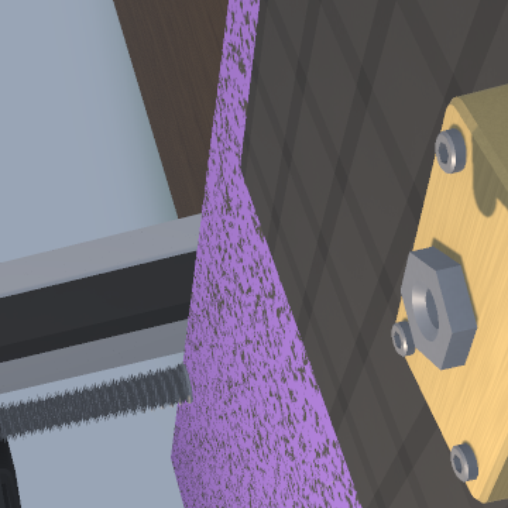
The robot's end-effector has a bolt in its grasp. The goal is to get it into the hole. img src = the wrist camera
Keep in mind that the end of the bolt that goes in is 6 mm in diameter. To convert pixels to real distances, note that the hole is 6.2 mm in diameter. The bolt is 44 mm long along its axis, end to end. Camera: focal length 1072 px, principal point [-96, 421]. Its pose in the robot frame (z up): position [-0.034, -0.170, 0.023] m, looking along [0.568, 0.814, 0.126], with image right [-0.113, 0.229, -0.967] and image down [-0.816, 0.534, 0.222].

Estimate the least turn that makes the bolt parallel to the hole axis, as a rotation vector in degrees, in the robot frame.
[0, -1, 0]
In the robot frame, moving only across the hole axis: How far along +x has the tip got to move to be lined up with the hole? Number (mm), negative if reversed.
6.4
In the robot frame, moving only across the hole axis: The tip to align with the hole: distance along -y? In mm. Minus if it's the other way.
-5.0
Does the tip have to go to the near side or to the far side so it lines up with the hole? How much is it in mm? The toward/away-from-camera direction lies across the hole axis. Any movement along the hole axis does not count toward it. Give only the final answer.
7.7 mm to the far side
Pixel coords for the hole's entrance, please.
[424, 310]
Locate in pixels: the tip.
[188, 382]
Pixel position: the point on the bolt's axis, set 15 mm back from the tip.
[81, 405]
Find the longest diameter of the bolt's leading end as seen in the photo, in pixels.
41
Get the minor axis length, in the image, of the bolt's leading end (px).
5
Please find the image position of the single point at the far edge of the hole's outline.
[417, 312]
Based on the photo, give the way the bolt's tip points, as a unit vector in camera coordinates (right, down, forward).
[0.97, -0.21, -0.14]
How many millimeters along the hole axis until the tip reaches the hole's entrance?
35.2 mm
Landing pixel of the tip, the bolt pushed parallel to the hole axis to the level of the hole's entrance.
[449, 323]
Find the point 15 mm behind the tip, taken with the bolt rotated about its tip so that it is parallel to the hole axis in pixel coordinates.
[81, 407]
